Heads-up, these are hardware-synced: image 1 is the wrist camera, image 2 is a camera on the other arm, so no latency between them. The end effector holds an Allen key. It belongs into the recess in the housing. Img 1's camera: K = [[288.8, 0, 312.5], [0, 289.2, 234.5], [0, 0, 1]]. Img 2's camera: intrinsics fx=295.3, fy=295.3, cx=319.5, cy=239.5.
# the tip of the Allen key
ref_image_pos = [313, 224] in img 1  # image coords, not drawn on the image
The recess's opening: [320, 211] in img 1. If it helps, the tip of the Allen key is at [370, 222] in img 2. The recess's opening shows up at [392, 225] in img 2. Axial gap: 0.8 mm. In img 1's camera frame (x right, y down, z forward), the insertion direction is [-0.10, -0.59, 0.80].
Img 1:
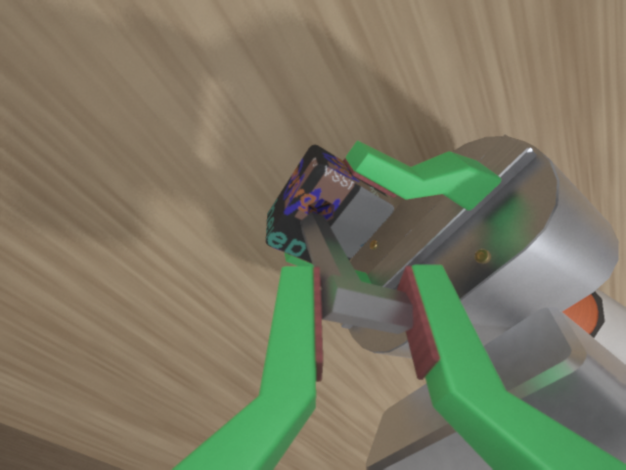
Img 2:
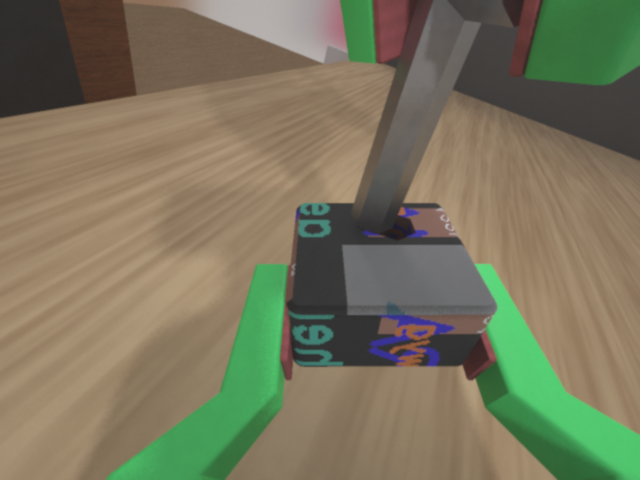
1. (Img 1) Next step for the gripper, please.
Swing the Allen key's rear end 6.4° to the left and 9.6° away from the viewer, pivoting on its tip. Roll it 10.0° clockwise, as seen from its rear end. Shift the Allen key 3.0 mm to the right and 3.2 mm toward the viewer. Then push it straight in.

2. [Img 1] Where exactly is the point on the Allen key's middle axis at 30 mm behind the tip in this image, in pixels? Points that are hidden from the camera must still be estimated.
[339, 283]

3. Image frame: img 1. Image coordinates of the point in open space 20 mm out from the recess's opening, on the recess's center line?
[331, 257]

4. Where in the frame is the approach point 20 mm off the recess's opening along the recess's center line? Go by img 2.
[414, 117]

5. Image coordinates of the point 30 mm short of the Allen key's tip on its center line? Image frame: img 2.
[441, 32]

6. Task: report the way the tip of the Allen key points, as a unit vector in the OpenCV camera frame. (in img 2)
[-0.20, 0.77, 0.61]

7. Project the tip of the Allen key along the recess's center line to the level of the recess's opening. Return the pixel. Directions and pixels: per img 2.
[369, 225]

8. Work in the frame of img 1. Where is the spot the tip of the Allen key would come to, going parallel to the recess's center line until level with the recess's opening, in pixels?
[312, 222]

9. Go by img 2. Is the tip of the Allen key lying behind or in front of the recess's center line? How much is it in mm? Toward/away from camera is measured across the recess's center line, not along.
In front, 1.2 mm

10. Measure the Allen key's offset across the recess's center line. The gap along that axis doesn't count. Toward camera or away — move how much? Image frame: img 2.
1.2 mm away from the camera.
